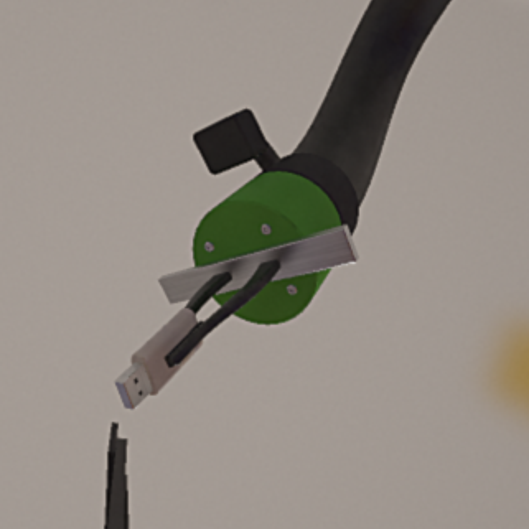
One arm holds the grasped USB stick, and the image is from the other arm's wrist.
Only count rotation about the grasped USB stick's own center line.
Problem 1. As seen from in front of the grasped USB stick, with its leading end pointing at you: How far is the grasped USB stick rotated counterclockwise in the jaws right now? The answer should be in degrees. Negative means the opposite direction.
-11
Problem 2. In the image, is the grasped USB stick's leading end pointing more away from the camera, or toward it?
Toward
